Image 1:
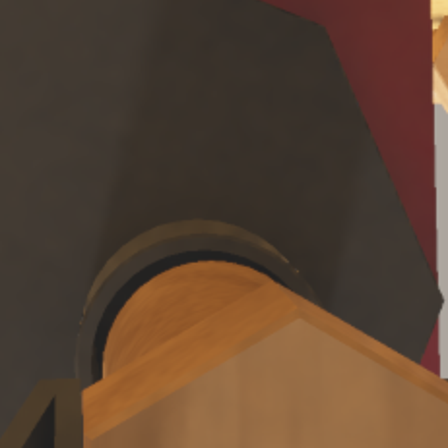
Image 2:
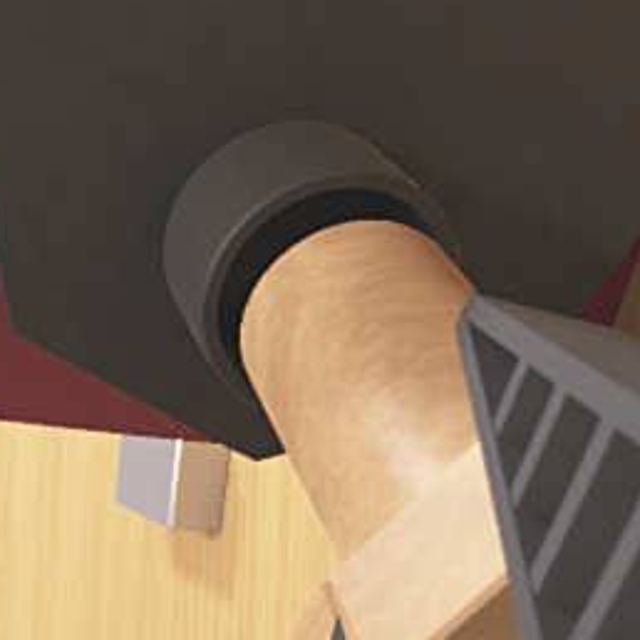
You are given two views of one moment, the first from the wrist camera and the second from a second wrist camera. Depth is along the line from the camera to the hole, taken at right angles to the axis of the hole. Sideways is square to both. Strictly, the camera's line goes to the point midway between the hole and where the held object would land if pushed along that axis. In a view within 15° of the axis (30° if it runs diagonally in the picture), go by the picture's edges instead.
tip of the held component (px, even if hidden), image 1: (210, 367)
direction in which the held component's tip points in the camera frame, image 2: [-0.28, -0.31, 0.91]
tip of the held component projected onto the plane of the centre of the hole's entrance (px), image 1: (209, 362)
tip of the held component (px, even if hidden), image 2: (346, 314)
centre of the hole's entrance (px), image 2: (335, 300)
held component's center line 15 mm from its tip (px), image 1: (227, 404)
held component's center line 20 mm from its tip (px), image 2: (417, 422)
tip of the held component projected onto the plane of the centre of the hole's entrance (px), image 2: (338, 303)

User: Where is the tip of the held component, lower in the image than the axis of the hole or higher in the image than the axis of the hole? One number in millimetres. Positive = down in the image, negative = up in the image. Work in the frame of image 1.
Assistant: -0.4
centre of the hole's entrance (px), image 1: (206, 366)
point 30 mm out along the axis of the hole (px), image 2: (457, 454)
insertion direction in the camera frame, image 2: [-0.31, -0.26, 0.91]

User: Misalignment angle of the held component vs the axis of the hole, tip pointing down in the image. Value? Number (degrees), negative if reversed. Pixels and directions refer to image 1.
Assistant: -1.2
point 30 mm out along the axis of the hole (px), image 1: (225, 441)
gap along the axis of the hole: 2.4 mm
